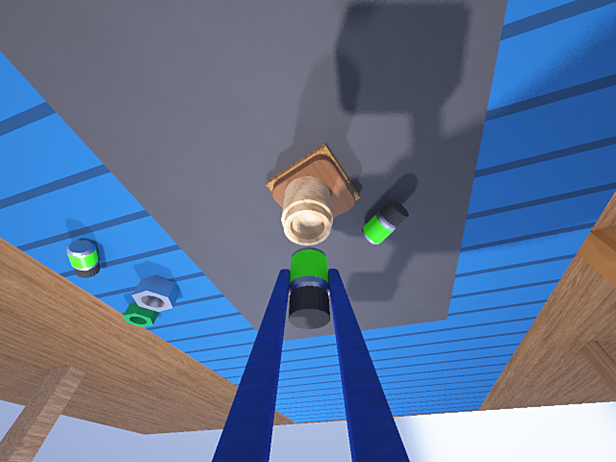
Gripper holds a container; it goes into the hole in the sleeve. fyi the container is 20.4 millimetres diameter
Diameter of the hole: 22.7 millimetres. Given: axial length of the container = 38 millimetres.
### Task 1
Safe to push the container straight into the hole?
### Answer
Not yet. Shift the container 0.9 mm to the left. Then push it straight in.
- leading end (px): x=308, y=256
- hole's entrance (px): x=307, y=228
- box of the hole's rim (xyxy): [289, 215, 324, 241]
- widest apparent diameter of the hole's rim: 35 px
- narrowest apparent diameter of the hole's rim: 26 px
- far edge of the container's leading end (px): x=308, y=265
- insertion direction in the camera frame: [0.00, -0.67, 0.74]
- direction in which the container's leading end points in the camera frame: [0.00, -0.68, 0.73]
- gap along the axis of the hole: 24.9 mm
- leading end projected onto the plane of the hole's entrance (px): x=308, y=228
